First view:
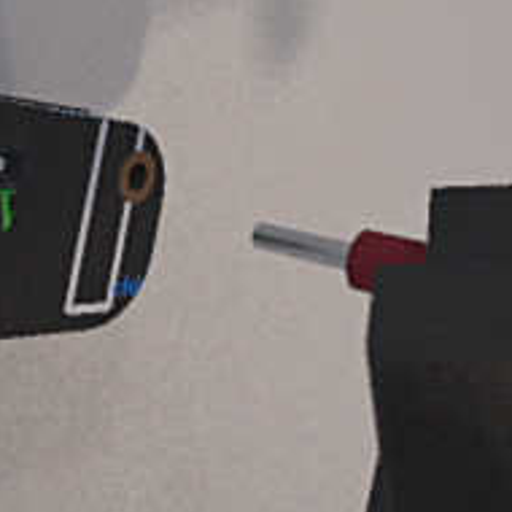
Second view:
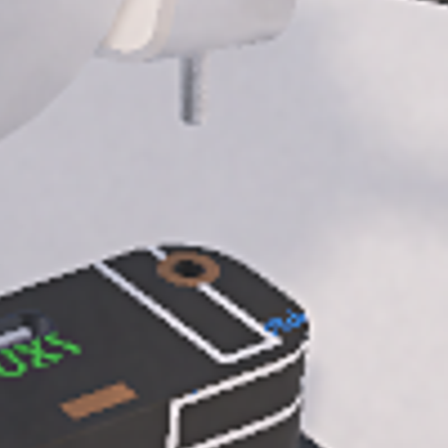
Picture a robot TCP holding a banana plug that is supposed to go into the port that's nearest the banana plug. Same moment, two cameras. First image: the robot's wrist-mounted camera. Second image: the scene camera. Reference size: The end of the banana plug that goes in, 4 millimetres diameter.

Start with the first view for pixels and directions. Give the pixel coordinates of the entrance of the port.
[137, 176]

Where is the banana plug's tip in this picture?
[256, 235]

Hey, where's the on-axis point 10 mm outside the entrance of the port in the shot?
[186, 187]

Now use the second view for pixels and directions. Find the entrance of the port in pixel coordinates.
[188, 269]

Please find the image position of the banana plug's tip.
[193, 120]

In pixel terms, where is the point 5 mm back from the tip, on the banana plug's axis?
[194, 88]

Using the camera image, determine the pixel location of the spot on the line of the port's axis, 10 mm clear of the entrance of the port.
[193, 208]

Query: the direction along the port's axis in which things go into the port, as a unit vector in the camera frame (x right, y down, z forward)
[-0.02, 0.86, 0.51]

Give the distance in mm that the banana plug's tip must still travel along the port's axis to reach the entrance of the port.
27.4 mm

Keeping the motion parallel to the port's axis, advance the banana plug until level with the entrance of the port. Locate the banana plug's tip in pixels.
[181, 292]

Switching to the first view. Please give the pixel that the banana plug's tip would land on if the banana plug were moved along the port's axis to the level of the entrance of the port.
[113, 202]

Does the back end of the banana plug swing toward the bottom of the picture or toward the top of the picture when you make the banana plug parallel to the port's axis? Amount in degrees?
0°

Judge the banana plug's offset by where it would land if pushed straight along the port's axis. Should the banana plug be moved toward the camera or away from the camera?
away from the camera

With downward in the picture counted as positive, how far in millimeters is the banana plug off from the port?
+4.7 mm

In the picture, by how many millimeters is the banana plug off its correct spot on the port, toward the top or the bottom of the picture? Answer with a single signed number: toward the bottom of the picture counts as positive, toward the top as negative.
+4.7 mm

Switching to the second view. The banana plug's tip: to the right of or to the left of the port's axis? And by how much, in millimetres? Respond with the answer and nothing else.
left, 0.8 mm

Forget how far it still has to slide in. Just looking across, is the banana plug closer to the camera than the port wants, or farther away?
closer
